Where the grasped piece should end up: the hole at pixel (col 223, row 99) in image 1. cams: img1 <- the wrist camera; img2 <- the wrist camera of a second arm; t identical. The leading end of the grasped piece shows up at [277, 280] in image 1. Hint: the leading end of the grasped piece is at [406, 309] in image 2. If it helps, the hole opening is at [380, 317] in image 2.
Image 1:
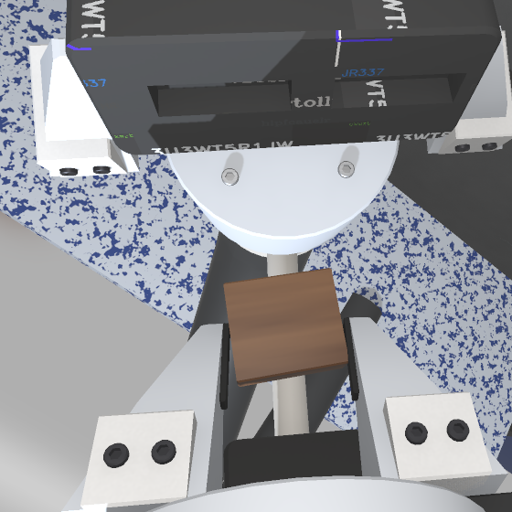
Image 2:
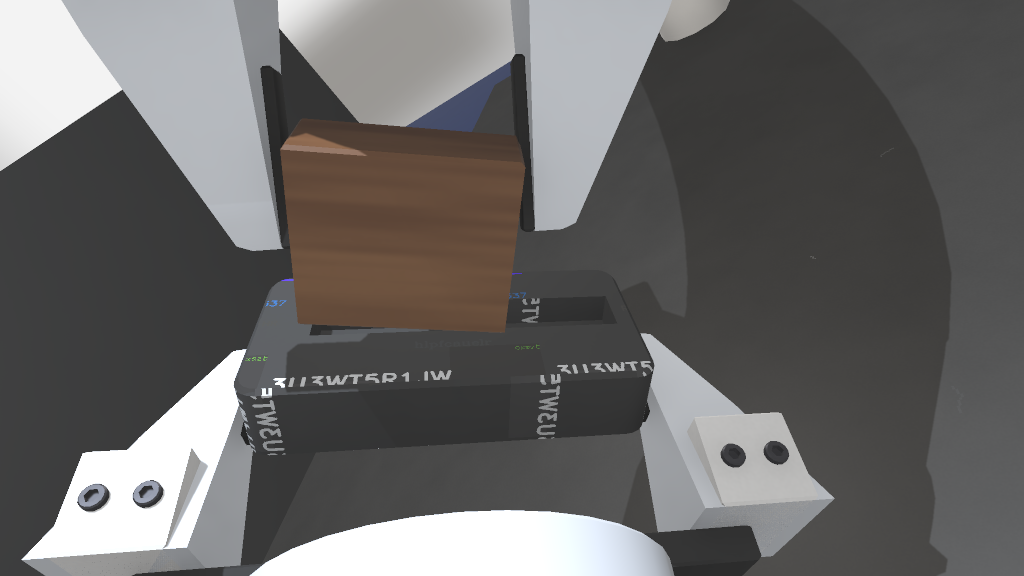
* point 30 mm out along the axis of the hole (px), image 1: [233, 238]
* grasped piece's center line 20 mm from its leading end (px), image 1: [290, 359]
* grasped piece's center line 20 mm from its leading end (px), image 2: [408, 170]
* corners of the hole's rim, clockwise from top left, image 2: [317, 305], [445, 301], [446, 330], [309, 335]
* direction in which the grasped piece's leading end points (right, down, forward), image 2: [-0.11, 0.83, 0.54]
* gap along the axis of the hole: 27.7 mm
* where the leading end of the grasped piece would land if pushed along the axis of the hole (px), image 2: [415, 451]
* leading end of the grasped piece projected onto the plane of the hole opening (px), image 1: [268, 180]
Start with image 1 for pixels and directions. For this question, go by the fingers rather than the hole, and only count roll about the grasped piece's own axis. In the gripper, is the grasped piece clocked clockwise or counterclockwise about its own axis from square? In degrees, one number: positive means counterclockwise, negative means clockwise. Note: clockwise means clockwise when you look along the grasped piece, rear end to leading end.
-3
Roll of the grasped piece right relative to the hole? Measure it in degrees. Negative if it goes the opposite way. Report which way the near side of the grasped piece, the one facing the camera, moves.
3
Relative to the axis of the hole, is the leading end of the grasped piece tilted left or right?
left
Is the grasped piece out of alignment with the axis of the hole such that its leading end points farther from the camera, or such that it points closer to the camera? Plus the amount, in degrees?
closer, 1°
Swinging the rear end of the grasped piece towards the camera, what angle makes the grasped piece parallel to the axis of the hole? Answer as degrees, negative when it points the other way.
1
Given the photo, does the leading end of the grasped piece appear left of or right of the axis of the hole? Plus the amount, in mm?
right, 8.5 mm
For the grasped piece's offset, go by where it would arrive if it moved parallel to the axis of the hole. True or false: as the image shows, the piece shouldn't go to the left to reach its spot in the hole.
False
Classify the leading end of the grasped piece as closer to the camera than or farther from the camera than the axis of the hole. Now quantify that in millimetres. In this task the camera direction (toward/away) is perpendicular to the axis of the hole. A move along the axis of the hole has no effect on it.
farther, 37.0 mm
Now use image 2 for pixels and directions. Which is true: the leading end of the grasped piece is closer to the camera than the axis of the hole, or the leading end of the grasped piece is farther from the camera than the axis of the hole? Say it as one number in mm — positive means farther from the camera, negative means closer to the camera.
-37.7
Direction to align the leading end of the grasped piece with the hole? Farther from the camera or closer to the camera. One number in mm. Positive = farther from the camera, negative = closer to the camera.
37.7
